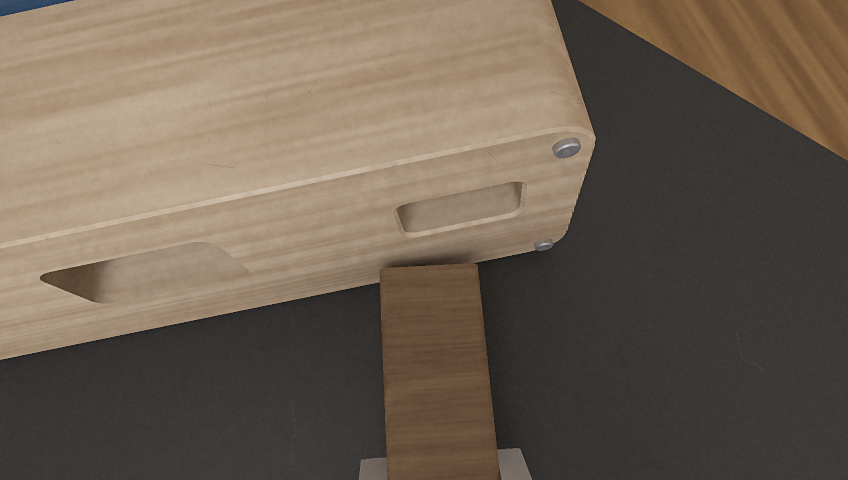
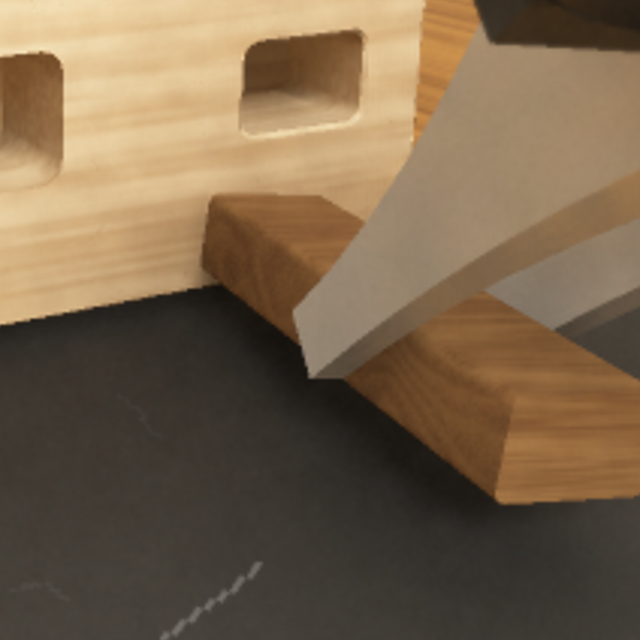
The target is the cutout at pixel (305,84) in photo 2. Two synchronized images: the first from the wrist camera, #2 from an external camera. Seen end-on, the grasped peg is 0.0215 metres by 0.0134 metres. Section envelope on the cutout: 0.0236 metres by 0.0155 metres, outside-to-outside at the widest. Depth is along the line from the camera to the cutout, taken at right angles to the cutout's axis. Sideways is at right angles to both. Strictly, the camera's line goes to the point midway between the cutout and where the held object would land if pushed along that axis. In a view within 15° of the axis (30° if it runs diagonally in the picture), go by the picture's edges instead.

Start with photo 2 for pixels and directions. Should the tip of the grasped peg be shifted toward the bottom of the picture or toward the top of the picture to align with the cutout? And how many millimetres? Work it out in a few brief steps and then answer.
Tip at x=263, y=233, cutout at x=305, y=84
Gap along the axis ≈ 3.8 mm
Pushed straight in, it lands at x=250, y=225
Its miss has a component of 151.0 px toward the bottom of the picture
Scale that way ≈ 6.01 px/mm
Offset = 151.0 / 6.01 = 25.1 mm
=> up, 25.1 mm

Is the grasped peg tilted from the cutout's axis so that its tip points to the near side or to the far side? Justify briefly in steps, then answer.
Tip at x=263, y=233
50 mm back along its center line: x=440, y=352
If it were straight, that would be at x=473, y=354
The difference has a component of 28.6 px to the near side
At about 5.32 px/mm, that's 28.6 / 5.32 = 5.4 mm
Its back end leans asin(5.4 / 50) = 6° that way, so its tip points to the far side
=> far side

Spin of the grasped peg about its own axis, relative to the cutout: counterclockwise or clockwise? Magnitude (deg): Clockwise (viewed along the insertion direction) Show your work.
Across its tip, its midline runs from x=257, y=271 to x=269, y=194
Matched to the cutout, that would run from x=262, y=270 to x=264, y=194
So it's rolled about 8° clockwise
=> clockwise, 8 degrees
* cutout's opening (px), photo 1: x=461, y=211
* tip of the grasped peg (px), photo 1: x=428, y=275
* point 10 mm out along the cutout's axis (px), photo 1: x=471, y=260
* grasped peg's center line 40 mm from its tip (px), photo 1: x=441, y=465
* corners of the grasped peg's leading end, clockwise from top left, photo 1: x=378, y=268, x=478, y=262, x=472, y=282, x=381, y=287
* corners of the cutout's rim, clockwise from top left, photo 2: x=246, y=46, x=367, y=31, x=361, y=120, x=242, y=138
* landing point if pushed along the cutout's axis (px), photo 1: x=425, y=260

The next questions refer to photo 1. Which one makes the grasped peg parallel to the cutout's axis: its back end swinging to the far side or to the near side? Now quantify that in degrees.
far side, 1 degree

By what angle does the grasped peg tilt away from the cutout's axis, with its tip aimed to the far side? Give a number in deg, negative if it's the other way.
1

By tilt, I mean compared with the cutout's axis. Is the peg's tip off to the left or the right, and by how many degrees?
The right, 6°
